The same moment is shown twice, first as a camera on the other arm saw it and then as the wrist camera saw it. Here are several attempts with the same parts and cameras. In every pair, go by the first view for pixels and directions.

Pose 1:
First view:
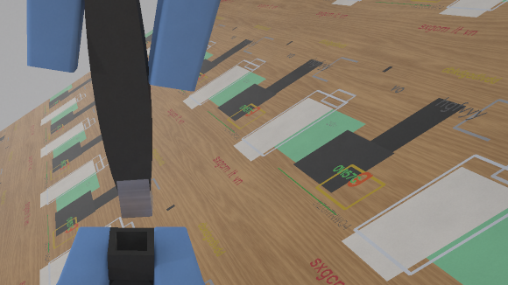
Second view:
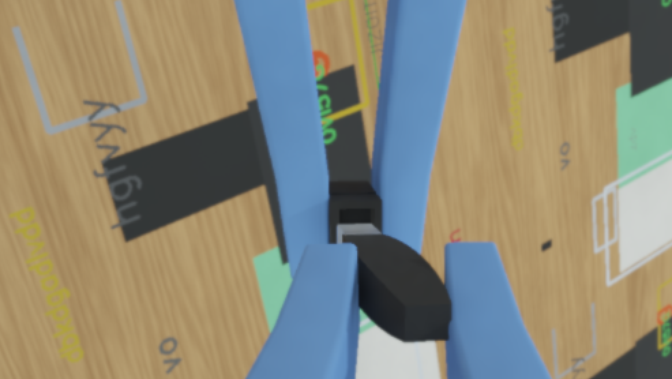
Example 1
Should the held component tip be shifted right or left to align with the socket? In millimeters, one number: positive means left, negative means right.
1
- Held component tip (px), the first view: [137, 209]

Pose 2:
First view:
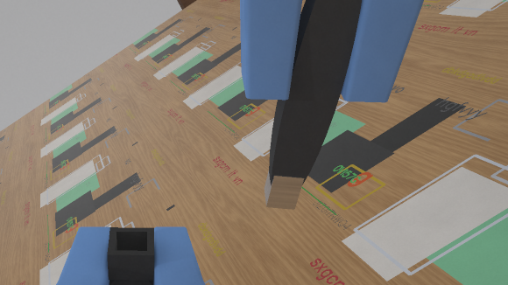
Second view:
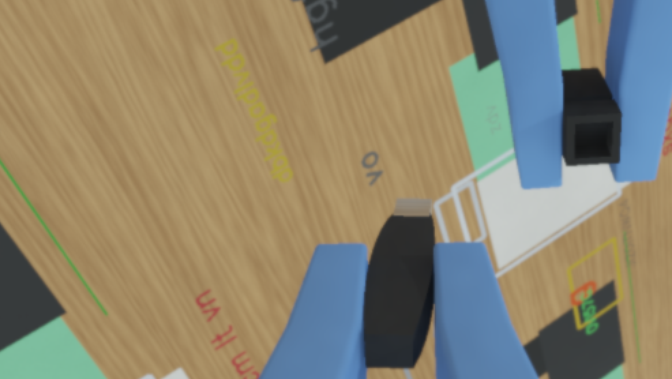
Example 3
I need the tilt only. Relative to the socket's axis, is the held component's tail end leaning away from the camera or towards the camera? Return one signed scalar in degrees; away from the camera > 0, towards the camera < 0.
-7
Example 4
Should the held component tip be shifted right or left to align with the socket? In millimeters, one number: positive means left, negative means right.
29
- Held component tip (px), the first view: [278, 199]

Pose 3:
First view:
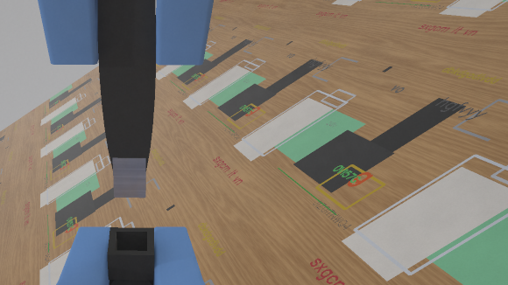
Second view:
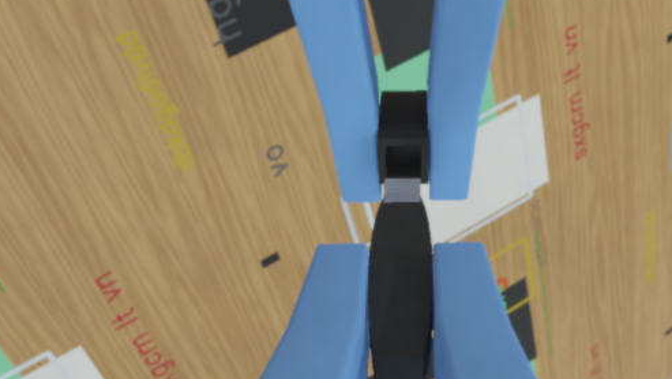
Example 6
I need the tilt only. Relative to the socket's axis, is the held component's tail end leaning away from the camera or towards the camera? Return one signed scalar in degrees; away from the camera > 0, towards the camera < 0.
0
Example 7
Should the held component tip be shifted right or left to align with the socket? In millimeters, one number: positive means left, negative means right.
0
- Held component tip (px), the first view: [130, 189]

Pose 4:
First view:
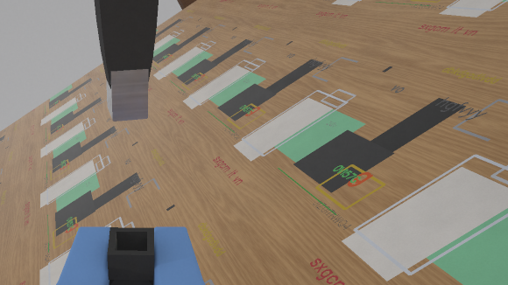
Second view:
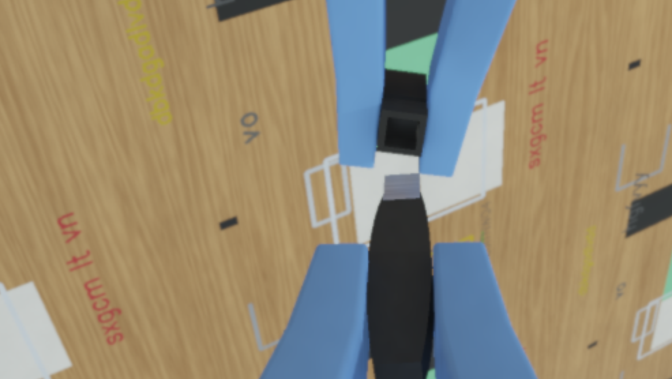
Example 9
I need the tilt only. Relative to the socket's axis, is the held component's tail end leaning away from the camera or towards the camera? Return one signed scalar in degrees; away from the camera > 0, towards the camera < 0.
2
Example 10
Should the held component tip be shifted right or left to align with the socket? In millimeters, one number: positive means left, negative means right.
0
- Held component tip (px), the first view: [127, 113]

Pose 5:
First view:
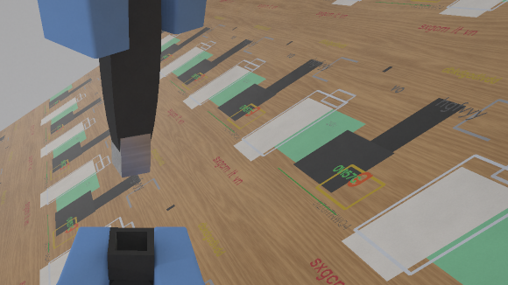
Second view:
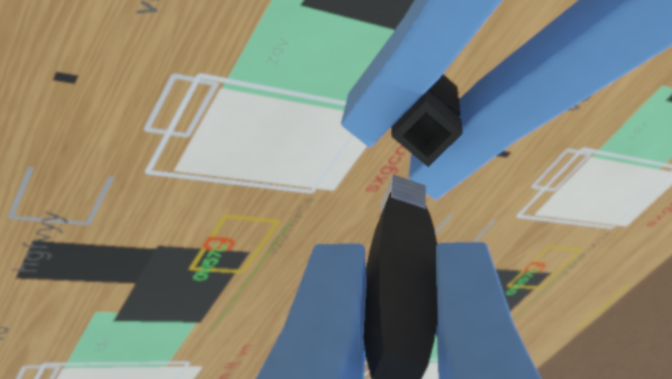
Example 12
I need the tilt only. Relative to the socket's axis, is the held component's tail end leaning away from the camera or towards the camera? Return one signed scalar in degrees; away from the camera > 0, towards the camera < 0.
0
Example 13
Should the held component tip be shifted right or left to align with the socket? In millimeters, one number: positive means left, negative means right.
0
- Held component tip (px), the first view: [130, 168]
